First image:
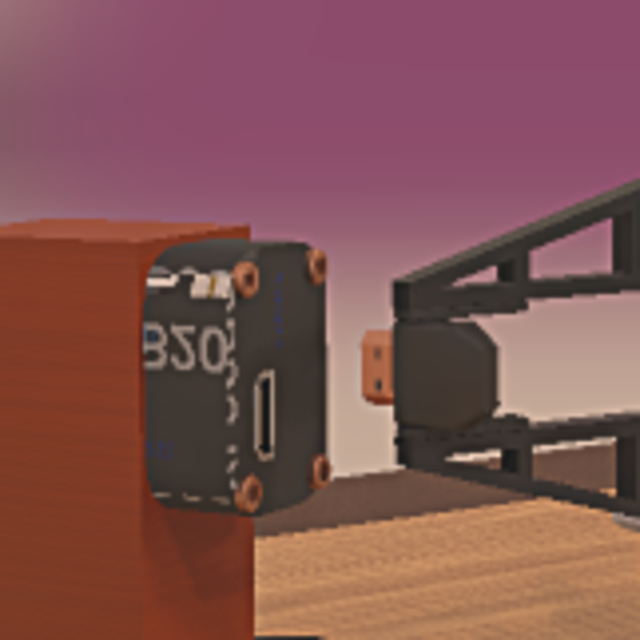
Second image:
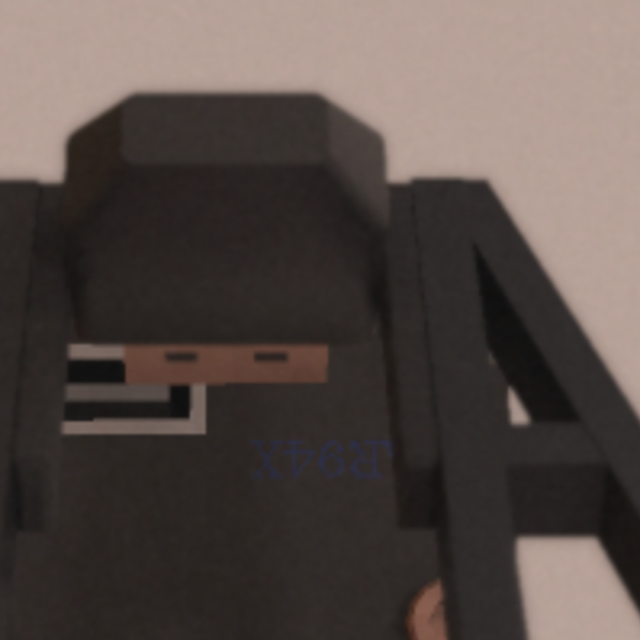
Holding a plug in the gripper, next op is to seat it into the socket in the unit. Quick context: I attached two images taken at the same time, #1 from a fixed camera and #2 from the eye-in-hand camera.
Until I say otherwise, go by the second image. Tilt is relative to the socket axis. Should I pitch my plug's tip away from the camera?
Yes.

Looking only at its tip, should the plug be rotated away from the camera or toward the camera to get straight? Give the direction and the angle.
Away from the camera, 8°

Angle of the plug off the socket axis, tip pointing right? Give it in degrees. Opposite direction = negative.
-1

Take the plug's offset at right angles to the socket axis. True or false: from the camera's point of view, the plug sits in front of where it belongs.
True
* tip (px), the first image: (367, 367)
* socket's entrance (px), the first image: (263, 416)
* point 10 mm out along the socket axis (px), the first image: (307, 419)
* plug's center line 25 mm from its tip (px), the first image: (473, 376)
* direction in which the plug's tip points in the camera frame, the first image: [-0.78, 0.02, 0.63]
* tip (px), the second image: (226, 356)
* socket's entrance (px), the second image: (98, 389)
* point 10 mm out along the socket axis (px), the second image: (91, 346)
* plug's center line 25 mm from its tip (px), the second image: (225, 165)
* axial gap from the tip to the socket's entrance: 21 mm
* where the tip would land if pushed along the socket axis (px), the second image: (226, 445)
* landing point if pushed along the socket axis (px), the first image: (275, 361)

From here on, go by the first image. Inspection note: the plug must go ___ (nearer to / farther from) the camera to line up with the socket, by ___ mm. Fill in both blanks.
Nearer to, 3 mm
